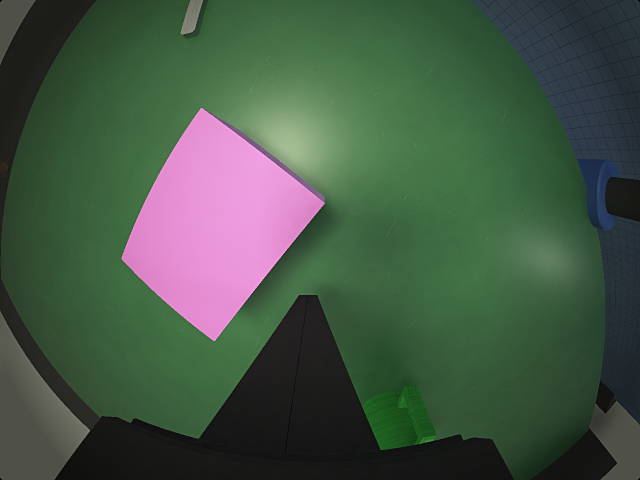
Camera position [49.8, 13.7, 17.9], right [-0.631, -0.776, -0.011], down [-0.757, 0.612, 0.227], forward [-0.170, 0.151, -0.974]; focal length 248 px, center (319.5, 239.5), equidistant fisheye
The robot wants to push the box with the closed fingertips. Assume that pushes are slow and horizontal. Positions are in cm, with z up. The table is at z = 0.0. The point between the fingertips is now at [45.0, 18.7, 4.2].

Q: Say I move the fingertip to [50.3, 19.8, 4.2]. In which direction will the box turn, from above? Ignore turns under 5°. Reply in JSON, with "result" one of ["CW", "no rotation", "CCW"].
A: {"result": "no rotation"}

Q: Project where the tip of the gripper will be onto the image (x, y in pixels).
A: [237, 244]

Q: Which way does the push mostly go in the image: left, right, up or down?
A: left

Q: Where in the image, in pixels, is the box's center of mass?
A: [221, 225]

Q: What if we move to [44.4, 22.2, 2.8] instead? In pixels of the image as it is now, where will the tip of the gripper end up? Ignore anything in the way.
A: [277, 321]

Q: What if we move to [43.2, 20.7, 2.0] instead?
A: [305, 317]

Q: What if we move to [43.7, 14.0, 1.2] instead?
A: [372, 254]
